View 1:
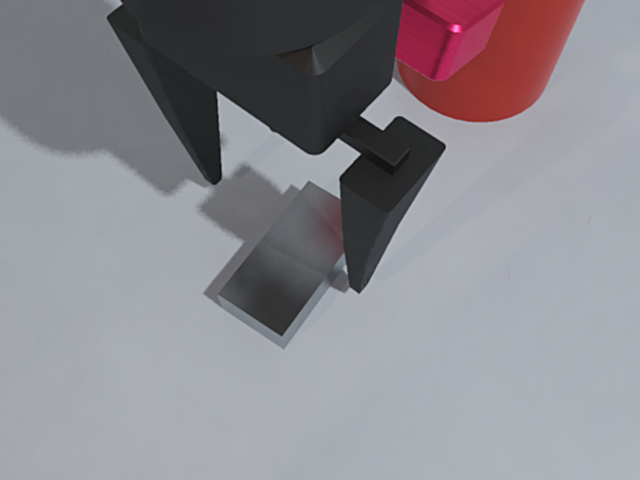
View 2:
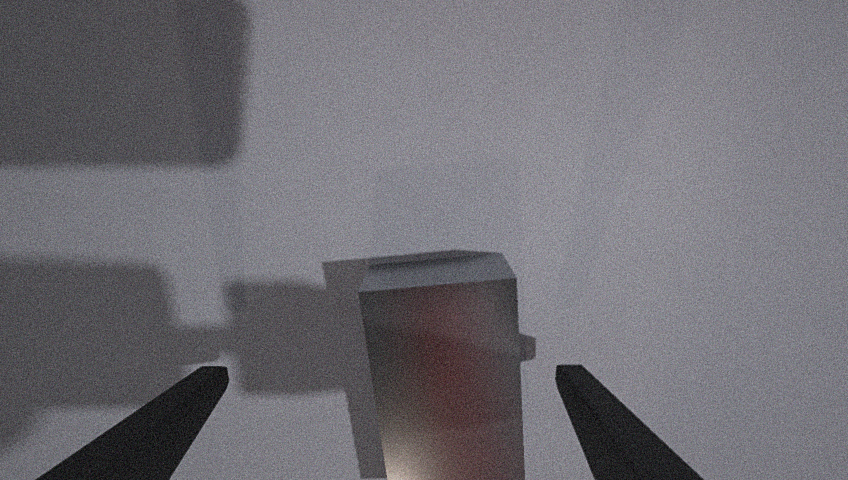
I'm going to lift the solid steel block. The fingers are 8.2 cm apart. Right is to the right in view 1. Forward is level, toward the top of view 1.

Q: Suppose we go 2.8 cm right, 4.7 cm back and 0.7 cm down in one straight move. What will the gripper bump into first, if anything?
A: The solid steel block
